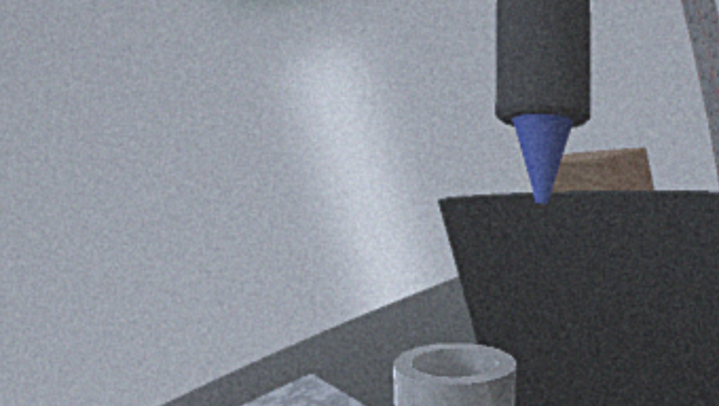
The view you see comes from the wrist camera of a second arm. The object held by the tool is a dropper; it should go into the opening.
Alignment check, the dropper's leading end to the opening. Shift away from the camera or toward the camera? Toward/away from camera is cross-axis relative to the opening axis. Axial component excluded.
Toward
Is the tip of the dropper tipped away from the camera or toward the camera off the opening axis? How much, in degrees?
Toward, 13.2°
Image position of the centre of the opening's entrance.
(454, 361)
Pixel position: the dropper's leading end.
(541, 202)
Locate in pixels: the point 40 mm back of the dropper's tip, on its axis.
(543, 11)
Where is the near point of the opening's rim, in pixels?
(451, 377)
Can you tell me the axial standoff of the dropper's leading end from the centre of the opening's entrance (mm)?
25.1 mm
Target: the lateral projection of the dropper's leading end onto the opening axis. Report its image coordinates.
(454, 216)
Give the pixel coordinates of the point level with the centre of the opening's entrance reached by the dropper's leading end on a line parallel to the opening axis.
(537, 326)
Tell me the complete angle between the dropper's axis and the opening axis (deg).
13.2°
